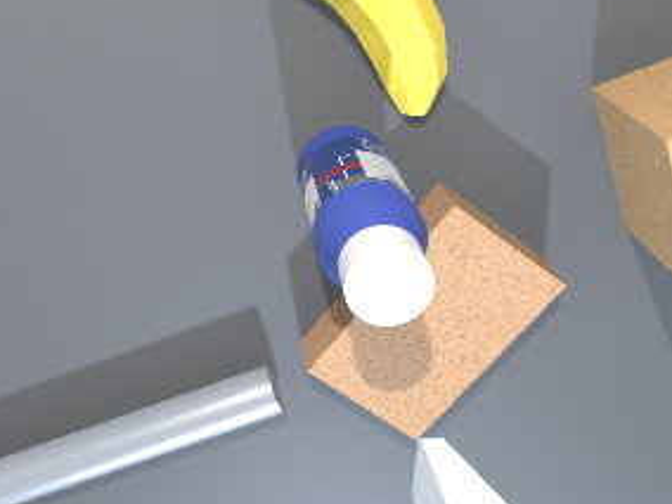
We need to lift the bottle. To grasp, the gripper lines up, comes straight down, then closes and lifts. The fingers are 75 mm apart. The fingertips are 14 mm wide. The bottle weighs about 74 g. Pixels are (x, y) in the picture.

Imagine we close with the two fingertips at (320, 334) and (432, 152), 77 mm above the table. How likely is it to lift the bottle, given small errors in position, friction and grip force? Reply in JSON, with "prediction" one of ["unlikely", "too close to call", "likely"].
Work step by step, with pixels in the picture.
Way in: clear.
The fingers overlap it by 28 mm from their tips.
Width at the pads: 34 mm
Once gripped, the pads press on it about 20° from head-on.
Weight: about 74 g
Center of mass: (360, 214), 1 mm horizontally from the middle of where it's gripped
The pads can hold that.
Answer: {"prediction": "likely"}
